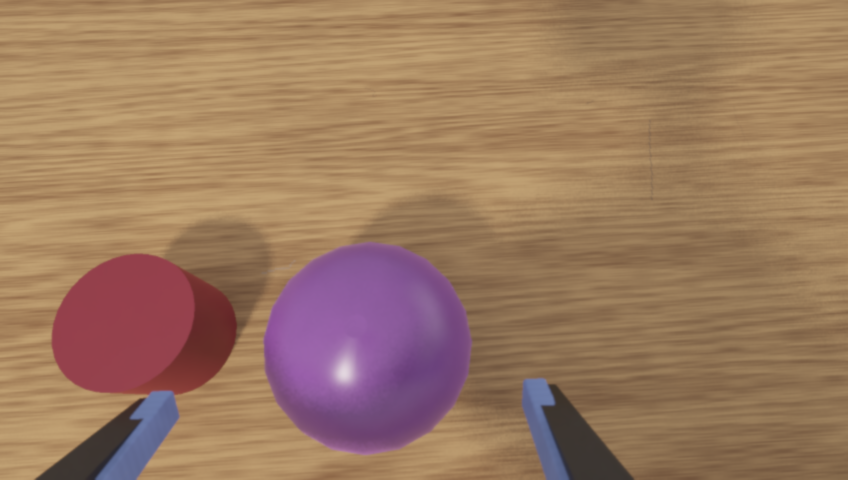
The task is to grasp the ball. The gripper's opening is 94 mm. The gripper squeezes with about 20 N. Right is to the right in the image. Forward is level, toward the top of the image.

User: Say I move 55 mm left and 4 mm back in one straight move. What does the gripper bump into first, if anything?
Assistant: The ball

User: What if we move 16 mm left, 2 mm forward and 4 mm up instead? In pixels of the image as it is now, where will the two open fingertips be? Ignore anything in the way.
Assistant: (109, 397) and (463, 386)

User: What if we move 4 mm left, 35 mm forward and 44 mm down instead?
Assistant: (243, 308) and (483, 300)

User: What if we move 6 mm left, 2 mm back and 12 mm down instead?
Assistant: (179, 412) and (495, 401)

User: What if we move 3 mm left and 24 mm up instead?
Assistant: (107, 402) and (529, 388)

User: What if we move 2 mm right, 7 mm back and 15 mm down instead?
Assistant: (207, 428) and (521, 418)

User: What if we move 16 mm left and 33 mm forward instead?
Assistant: (145, 285) and (461, 275)
